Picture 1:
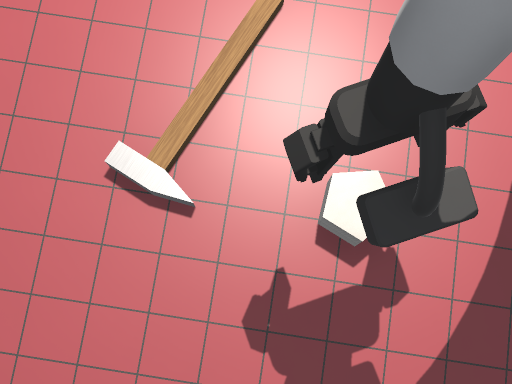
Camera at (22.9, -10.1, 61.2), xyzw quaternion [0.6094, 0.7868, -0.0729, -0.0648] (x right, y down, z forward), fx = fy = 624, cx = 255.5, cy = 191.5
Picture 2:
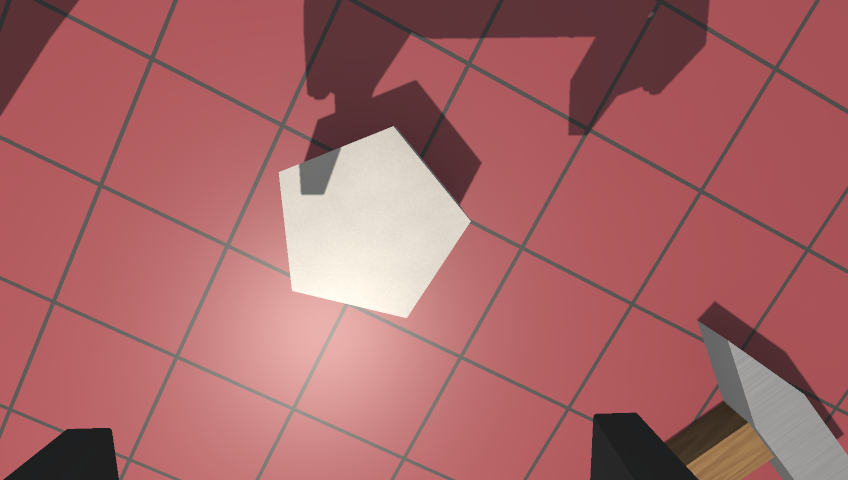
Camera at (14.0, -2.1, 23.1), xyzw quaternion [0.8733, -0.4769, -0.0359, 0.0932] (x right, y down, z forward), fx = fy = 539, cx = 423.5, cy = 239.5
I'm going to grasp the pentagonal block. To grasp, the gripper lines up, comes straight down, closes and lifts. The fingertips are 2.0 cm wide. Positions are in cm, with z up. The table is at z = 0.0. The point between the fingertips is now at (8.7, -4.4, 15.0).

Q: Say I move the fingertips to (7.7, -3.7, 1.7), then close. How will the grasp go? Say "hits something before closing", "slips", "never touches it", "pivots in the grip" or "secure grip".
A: secure grip

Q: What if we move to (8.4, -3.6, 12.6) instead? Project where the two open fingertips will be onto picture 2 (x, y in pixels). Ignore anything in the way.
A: (136, 397) and (511, 387)

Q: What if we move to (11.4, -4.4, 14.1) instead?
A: (217, 332) and (663, 321)
